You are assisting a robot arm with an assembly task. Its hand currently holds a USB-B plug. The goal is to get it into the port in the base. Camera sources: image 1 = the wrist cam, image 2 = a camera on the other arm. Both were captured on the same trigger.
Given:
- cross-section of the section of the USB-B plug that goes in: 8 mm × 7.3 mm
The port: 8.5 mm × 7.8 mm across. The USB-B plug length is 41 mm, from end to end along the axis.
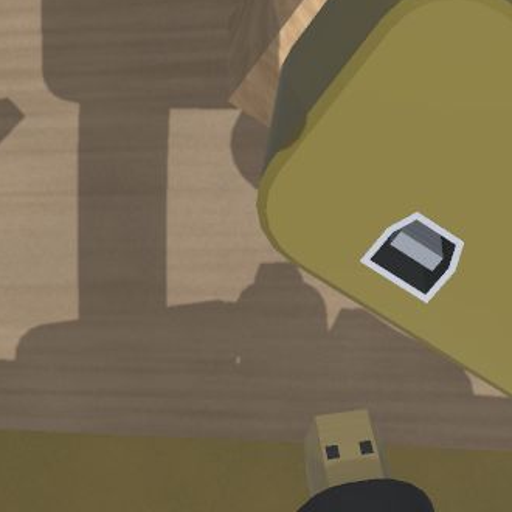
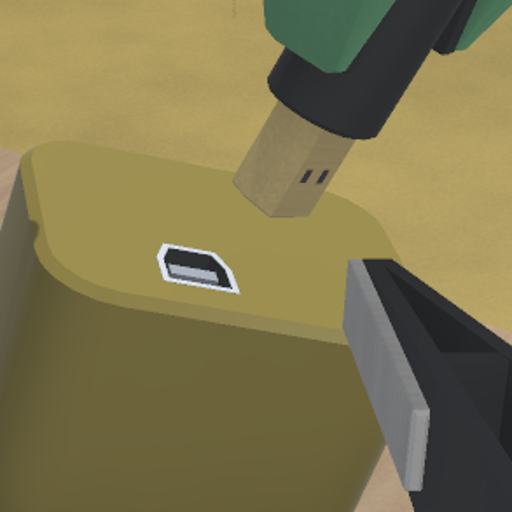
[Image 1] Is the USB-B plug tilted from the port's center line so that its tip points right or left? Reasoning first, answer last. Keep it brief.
Tip at [341, 436]
10 mm back along its center line: [356, 507]
If it were straight, that would be at [338, 503]
The difference has a component of 17.8 px right
At about 9.91 px/mm, that's 17.8 / 9.91 = 1.8 mm
Its rear end leans asin(1.8 / 10) = 10° that way, so its tip points left
Final answer: left
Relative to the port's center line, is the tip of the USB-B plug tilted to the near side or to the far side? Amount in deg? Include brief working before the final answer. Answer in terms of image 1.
Tip at [341, 436]
10 mm back along its center line: [356, 507]
If it were straight, that would be at [338, 503]
The difference has a component of 6.5 px to the far side
At about 7.78 px/mm, that's 6.5 / 7.78 = 0.8 mm
Its rear end leans asin(0.8 / 10) = 5° that way, so its tip points to the near side
Final answer: near side, 5°
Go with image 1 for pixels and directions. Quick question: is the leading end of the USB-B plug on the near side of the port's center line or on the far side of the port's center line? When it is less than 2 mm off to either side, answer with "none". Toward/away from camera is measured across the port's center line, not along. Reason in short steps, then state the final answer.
Image 1: tip at [341, 436], port at [416, 254]
Image 2: tip at [266, 200], port at [195, 267]
Let g be the gap along the axis, d the offset away from image 1's camera, and s the offset to the right in image 1
s ≈ -9.0 mm
In image 1 it looks 18.9 mm out along the axis: 0.52 g + 0.85 d + 0.05 s = 18.9
In image 2 it looks 9.9 mm out along the axis: 0.89 g - 0.25 d + 0.39 s = 9.9
Solving: g = 18.3 mm, d = 11.6 mm
Final answer: far side
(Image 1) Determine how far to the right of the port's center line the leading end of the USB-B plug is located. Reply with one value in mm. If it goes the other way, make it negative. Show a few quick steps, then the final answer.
Tip at [341, 436], port at [416, 254]
Gap along the axis ≈ 18.4 mm
Pushed straight in, it lands at [344, 336]
Its miss has a component of 73.6 px left
Scale that way ≈ 8.19 px/mm
Offset = 73.6 / 8.19 = 9.0 mm
Final answer: -9.0
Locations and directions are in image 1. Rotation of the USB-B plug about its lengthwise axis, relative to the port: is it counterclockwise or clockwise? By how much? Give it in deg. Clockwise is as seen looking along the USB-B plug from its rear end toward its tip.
counterclockwise, 37°
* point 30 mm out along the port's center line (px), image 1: [428, 419]
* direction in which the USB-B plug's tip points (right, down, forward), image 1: [-0.20, -0.44, 0.88]
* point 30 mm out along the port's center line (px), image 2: [274, 55]
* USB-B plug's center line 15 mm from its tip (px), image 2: [334, 87]
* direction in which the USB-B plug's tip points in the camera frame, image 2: [-0.44, 0.79, 0.43]
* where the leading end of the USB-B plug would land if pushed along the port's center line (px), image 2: [215, 331]
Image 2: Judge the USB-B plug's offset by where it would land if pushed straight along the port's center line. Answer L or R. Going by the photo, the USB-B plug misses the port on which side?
R
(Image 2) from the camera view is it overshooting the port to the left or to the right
to the right
